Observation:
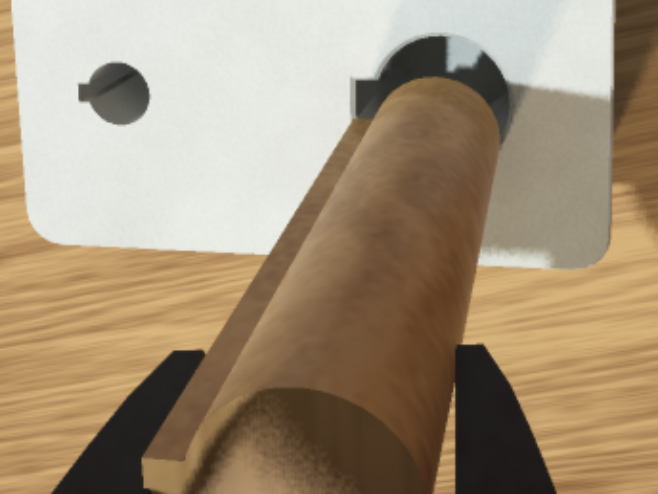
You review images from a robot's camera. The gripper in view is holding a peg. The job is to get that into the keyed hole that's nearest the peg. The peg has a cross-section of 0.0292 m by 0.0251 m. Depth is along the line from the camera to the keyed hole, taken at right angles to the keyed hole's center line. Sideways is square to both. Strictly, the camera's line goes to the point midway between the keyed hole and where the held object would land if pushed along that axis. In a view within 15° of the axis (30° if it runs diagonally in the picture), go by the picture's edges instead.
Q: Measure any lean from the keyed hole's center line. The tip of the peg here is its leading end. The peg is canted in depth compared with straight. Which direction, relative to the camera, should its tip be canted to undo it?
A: Away from the camera
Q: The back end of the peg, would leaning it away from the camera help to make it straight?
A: No
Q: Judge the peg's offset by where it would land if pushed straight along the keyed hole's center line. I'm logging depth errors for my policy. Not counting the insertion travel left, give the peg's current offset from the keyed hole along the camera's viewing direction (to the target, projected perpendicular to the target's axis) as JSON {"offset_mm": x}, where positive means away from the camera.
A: {"offset_mm": 6}
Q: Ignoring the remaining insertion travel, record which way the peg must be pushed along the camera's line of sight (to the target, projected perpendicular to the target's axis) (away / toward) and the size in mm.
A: Toward, 6 mm
